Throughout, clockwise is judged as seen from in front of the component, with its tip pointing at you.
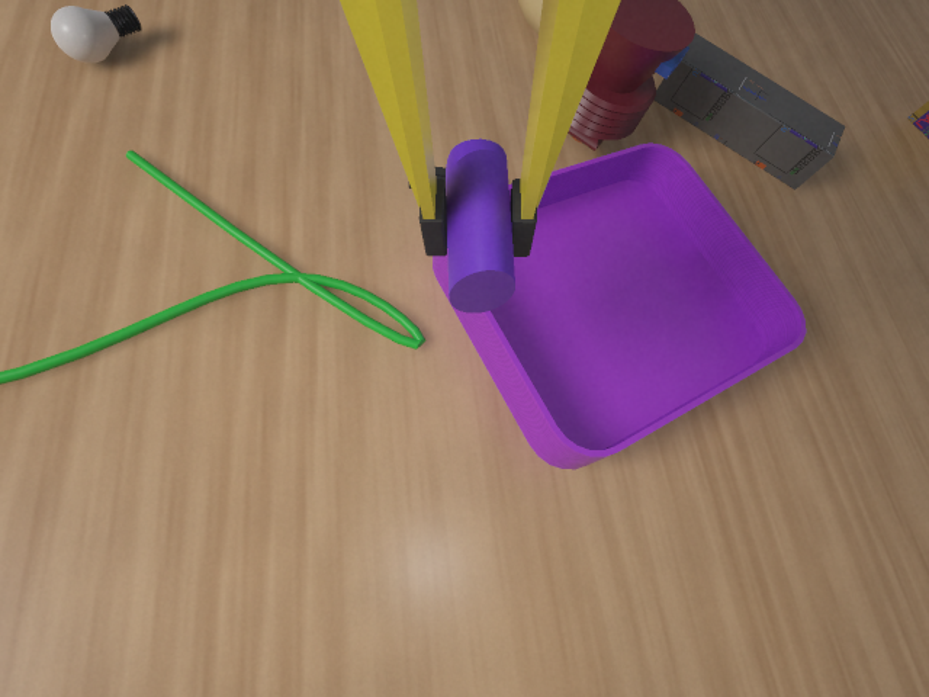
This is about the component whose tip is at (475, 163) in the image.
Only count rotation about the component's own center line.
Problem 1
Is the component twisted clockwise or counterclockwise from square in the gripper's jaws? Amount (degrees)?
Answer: 9° counterclockwise
